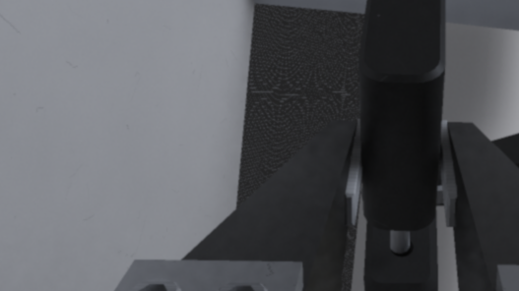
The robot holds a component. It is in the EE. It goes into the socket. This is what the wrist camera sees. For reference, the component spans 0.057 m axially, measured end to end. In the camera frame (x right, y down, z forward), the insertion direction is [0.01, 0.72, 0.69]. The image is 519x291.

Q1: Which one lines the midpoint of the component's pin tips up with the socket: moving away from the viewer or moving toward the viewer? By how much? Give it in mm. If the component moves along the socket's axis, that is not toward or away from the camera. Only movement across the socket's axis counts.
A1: away, 1.9 mm
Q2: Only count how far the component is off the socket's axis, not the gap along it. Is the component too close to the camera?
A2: Yes.
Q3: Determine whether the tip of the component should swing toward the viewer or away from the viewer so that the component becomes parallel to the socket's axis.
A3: away
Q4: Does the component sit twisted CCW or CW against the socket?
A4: It sits twisted 2° CW.
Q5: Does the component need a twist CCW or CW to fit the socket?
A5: It needs a 2° twist CCW.
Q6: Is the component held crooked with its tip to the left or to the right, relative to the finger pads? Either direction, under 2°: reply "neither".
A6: neither
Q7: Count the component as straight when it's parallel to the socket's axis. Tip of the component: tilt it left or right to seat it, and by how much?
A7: Right by 2°
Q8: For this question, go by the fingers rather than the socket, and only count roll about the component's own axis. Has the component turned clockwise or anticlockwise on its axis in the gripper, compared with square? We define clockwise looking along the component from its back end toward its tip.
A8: clockwise
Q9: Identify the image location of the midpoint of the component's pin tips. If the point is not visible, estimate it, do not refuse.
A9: [401, 214]
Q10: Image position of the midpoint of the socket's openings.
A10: [402, 214]
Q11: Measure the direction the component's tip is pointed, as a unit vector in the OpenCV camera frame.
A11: [-0.02, 0.75, 0.67]
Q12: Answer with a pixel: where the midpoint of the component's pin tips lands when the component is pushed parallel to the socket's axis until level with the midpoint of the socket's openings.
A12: [401, 221]
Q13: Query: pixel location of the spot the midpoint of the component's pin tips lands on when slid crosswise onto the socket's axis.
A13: [402, 208]
